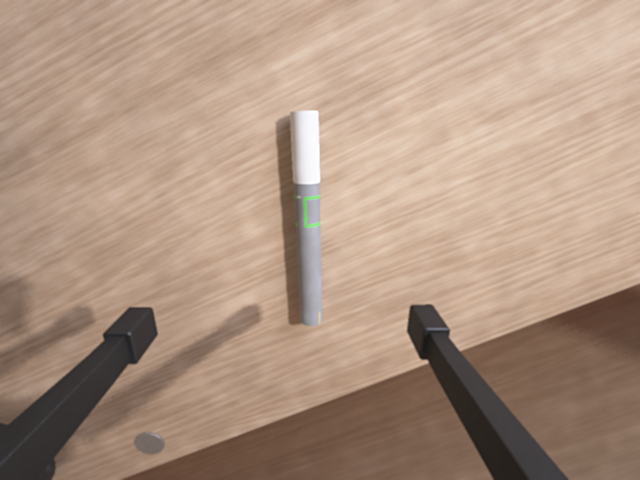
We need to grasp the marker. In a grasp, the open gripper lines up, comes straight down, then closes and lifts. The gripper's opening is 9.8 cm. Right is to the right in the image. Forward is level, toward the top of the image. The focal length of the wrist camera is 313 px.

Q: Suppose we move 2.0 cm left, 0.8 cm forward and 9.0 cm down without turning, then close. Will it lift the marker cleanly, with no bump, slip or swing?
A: Yes.

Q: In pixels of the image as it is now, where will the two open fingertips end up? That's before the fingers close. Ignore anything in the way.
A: (186, 229) and (337, 229)

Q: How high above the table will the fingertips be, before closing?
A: 0.8 cm
